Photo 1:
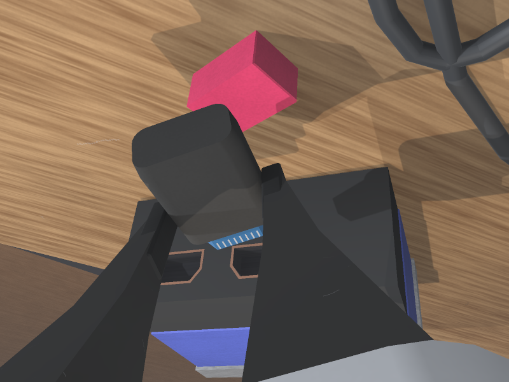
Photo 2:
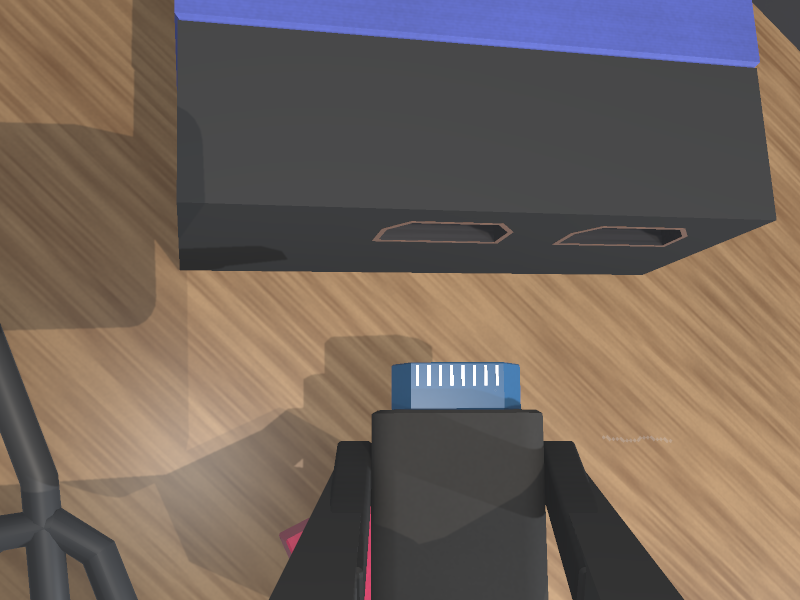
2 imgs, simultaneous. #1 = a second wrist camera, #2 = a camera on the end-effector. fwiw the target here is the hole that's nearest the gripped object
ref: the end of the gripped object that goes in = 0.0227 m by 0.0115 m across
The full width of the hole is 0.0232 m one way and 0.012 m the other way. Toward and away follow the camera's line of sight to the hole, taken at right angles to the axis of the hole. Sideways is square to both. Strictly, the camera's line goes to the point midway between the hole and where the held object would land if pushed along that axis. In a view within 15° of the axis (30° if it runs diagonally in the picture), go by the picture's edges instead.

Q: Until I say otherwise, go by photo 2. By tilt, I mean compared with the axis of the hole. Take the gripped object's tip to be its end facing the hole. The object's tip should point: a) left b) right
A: a

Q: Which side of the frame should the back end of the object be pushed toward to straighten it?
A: Right

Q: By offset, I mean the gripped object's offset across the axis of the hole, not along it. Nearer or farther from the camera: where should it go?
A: farther
